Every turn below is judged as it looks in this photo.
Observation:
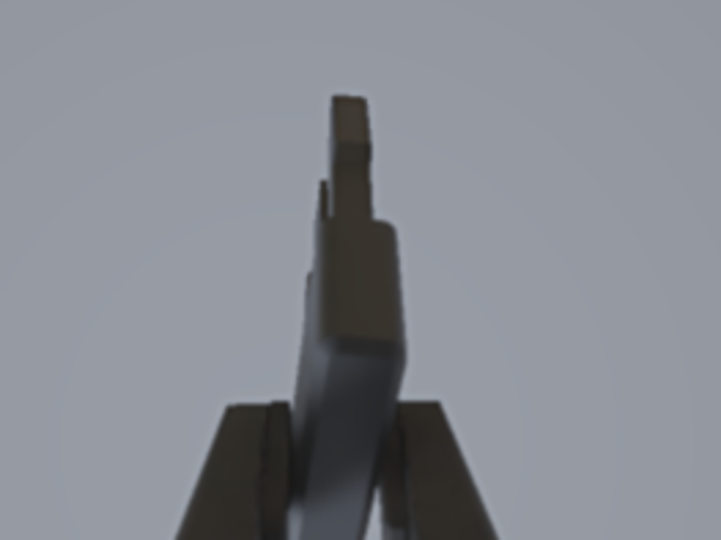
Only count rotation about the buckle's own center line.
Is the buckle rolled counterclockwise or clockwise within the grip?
clockwise
